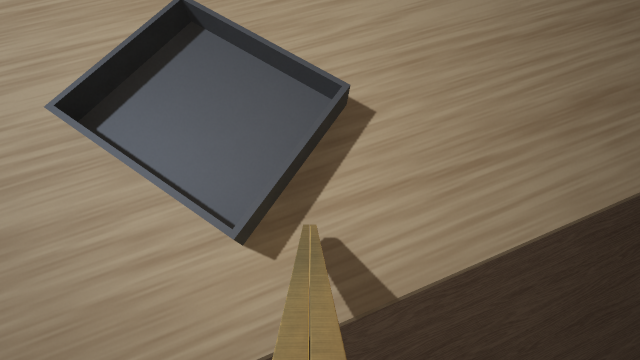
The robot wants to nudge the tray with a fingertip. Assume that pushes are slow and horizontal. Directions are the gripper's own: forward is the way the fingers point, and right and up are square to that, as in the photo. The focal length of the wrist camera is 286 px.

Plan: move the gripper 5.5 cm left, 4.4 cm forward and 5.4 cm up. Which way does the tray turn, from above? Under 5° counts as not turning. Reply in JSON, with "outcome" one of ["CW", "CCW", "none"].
{"outcome": "none"}

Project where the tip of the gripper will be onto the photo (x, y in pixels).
(226, 127)
